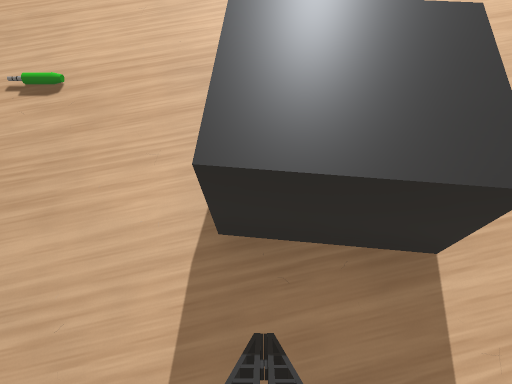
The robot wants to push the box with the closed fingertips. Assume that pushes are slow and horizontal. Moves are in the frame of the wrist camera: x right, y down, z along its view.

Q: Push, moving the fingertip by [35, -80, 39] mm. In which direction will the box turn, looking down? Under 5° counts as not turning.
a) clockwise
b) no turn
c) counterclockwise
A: b

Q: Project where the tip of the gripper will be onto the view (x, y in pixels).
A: [320, 175]

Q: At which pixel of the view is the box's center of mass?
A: [338, 129]
